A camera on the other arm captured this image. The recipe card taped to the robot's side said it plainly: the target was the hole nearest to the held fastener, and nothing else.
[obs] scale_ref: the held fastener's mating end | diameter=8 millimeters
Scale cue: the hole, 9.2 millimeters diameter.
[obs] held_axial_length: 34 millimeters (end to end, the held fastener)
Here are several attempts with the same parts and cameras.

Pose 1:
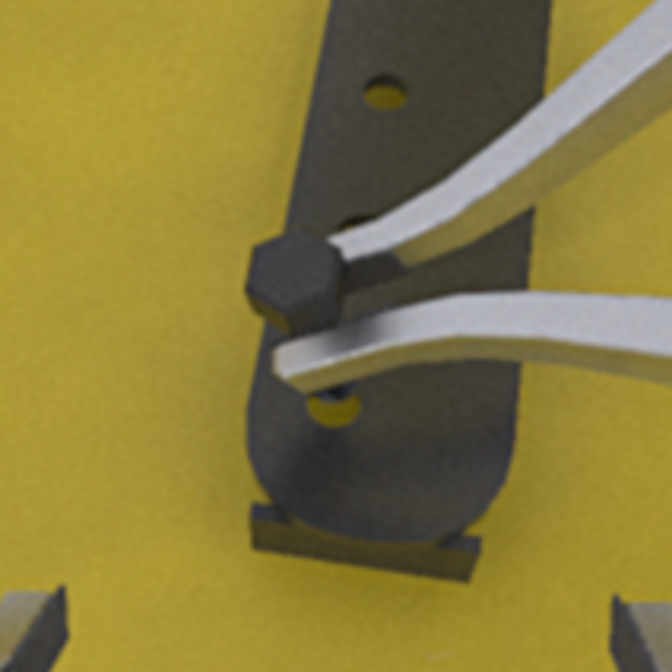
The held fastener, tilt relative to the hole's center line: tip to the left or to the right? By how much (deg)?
Right, 11°

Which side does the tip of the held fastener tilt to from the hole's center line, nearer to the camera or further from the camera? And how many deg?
Further, 1°

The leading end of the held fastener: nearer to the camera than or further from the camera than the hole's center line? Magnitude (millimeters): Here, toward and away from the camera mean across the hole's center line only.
Nearer, 2.3 mm

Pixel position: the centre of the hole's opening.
(334, 401)

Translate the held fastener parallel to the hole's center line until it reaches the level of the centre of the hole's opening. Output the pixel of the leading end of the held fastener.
(332, 414)

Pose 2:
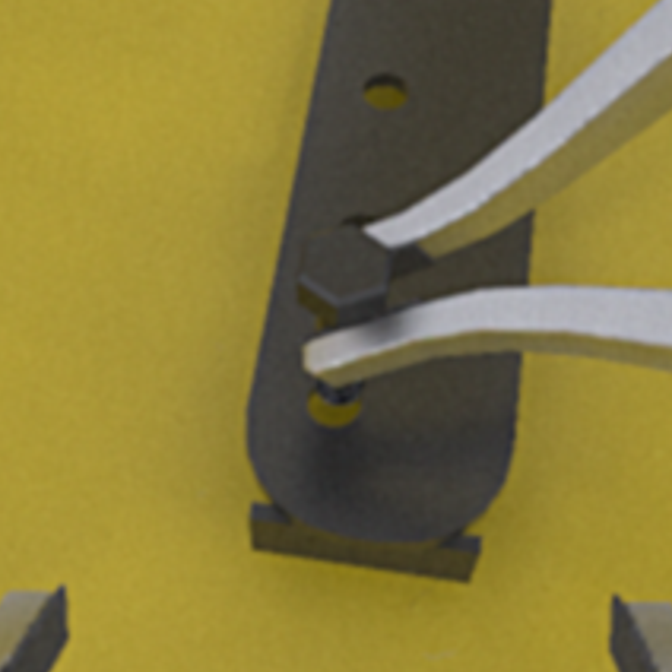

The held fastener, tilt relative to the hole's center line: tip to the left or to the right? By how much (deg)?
Right, 1°

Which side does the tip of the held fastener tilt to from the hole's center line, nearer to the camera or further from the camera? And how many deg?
Nearer, 3°

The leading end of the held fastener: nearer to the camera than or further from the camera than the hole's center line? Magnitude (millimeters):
Nearer, 1.1 mm

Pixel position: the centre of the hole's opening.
(334, 401)

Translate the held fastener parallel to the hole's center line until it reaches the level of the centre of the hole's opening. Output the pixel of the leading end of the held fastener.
(337, 408)

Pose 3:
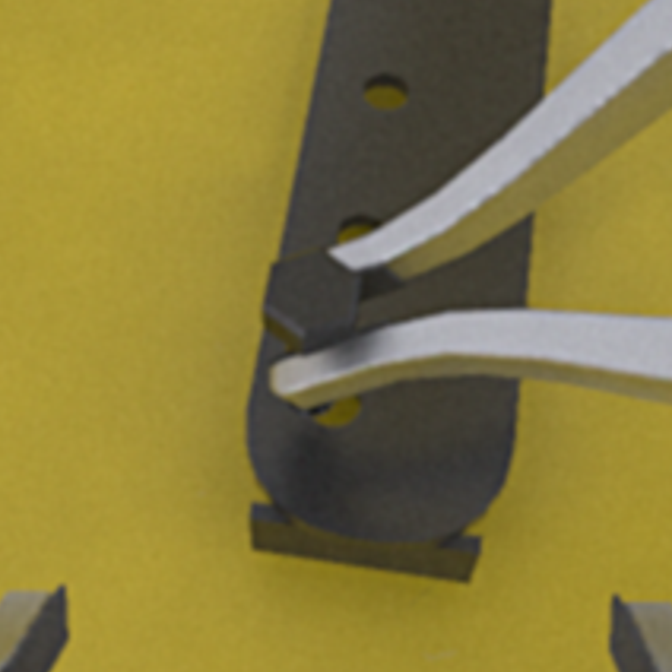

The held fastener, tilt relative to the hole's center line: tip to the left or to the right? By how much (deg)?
0°

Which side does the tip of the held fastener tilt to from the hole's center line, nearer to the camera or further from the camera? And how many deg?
Further, 2°

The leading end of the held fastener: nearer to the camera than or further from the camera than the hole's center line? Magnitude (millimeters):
Nearer, 3.7 mm

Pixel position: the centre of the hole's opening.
(334, 401)

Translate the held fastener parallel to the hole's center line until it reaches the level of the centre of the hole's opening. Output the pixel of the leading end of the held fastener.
(310, 421)

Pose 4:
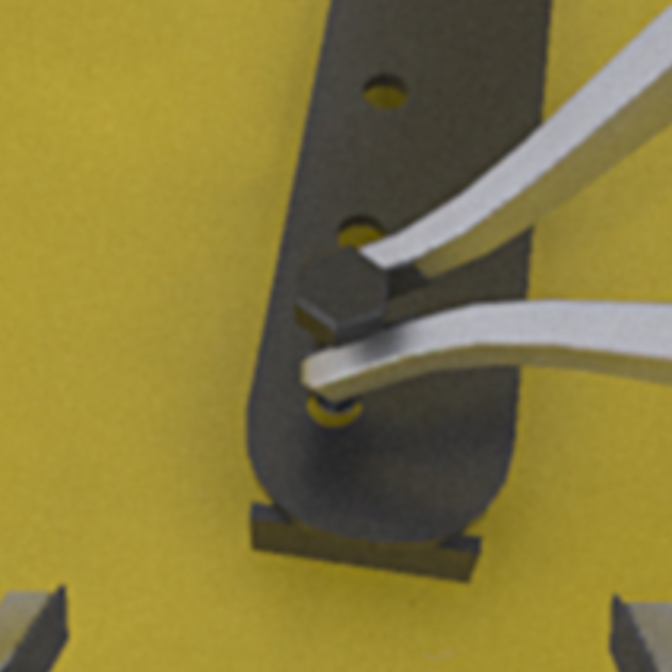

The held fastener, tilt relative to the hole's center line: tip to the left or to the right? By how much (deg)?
0°

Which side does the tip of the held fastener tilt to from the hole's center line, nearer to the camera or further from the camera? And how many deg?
0°

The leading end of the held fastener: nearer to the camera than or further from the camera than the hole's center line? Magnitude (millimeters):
Nearer, 0.2 mm

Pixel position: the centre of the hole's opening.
(334, 401)

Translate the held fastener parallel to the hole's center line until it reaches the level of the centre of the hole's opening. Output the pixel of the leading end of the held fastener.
(336, 403)

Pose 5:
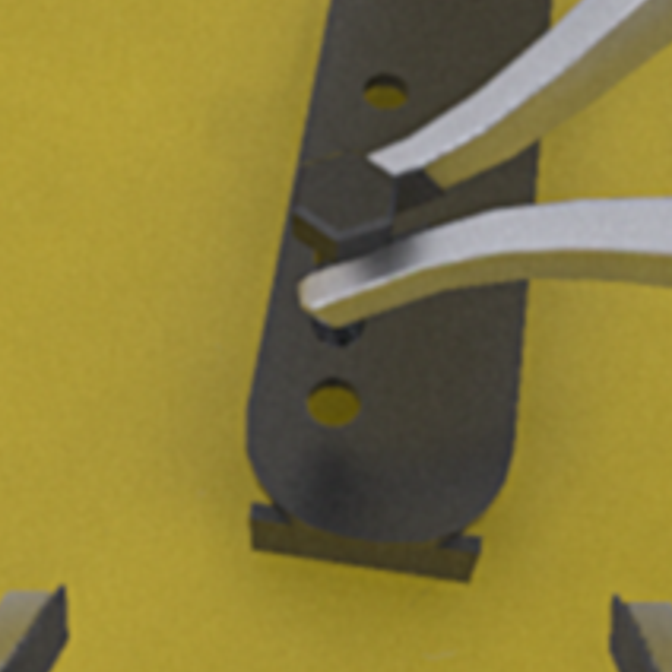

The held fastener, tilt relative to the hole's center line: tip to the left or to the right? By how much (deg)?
0°

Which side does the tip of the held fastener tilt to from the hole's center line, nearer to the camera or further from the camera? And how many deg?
0°

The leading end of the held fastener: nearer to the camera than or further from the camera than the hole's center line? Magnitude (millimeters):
0.0 mm

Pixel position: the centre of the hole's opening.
(334, 401)

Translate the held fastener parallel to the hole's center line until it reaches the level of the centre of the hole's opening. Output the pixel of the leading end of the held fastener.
(334, 401)

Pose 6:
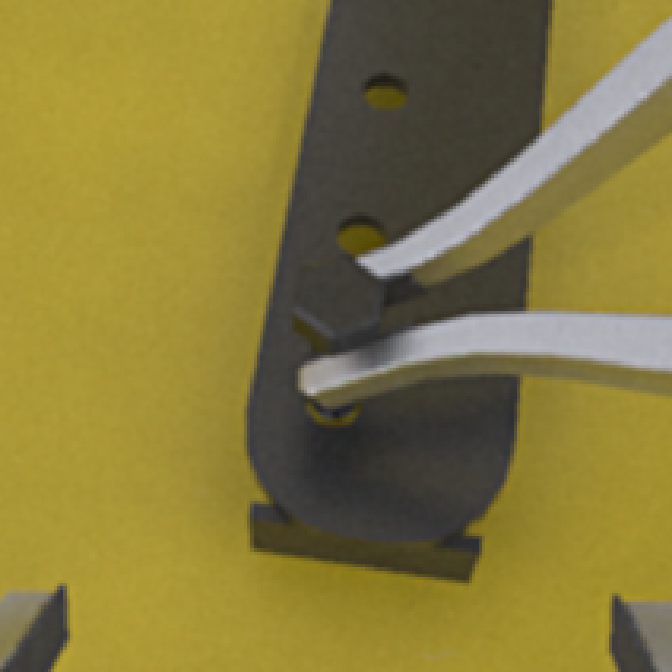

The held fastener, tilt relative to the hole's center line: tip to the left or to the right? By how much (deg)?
0°

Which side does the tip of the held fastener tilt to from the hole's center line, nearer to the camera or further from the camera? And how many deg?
0°

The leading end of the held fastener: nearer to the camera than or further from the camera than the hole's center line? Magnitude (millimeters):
Further, 0.2 mm

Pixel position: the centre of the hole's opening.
(334, 401)

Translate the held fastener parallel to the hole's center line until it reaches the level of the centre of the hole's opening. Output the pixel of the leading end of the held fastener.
(333, 401)

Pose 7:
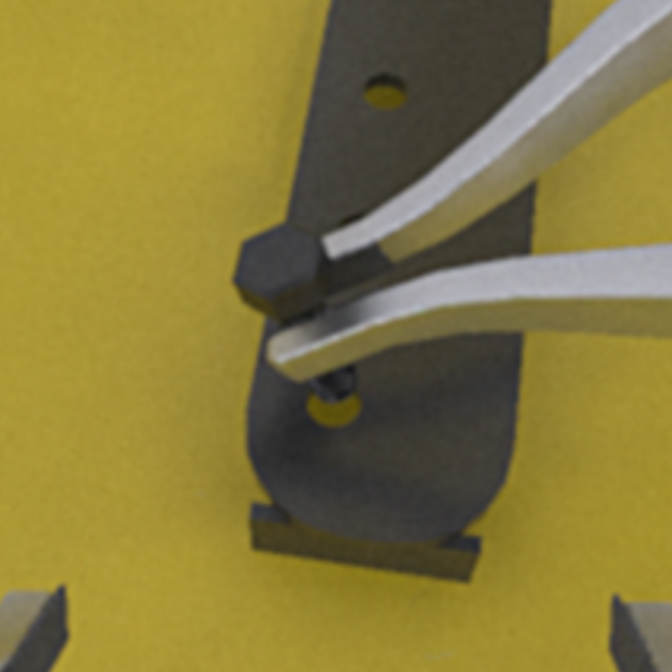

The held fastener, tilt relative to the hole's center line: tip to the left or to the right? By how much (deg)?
Right, 17°

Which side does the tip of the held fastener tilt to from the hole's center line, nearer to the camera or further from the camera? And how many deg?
Nearer, 5°

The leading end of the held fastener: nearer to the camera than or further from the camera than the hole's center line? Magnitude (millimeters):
Further, 1.3 mm

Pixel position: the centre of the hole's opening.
(334, 401)

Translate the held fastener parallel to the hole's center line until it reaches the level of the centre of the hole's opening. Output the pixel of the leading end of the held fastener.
(335, 394)

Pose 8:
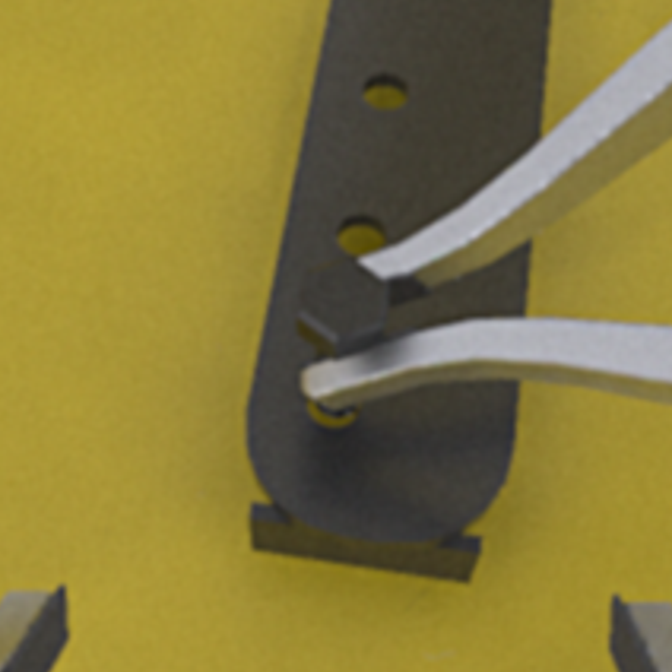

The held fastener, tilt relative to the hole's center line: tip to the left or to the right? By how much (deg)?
0°

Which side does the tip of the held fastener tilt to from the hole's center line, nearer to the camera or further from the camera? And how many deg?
Further, 2°

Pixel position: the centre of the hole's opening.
(334, 401)

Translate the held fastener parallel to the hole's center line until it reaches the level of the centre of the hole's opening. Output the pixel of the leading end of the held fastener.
(336, 402)
